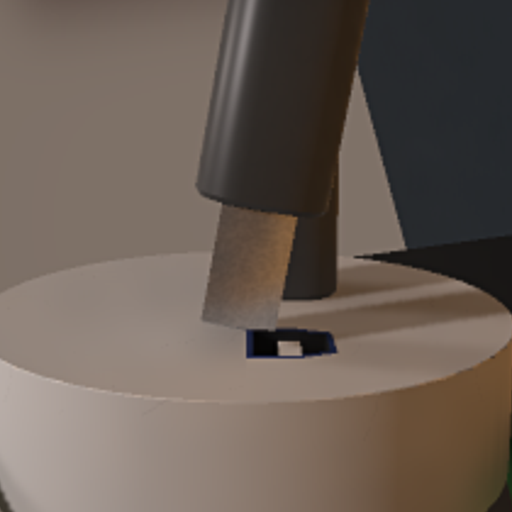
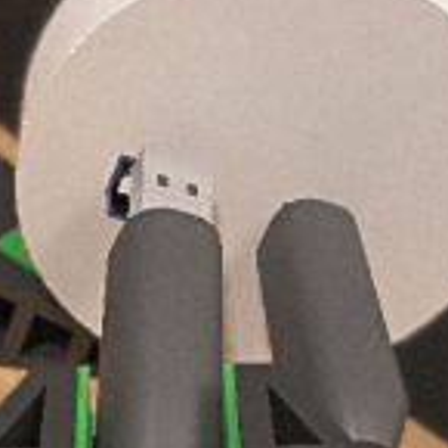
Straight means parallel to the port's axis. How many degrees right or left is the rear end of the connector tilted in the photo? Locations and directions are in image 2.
4° left.

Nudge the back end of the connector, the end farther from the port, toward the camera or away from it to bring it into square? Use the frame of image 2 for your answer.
Toward the camera

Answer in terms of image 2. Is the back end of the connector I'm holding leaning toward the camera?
No.

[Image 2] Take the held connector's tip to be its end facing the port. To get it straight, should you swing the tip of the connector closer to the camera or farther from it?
farther

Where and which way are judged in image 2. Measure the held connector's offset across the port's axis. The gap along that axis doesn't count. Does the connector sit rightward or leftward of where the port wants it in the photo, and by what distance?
Rightward, 3 mm

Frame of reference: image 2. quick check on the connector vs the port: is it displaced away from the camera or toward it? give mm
toward the camera, 5 mm
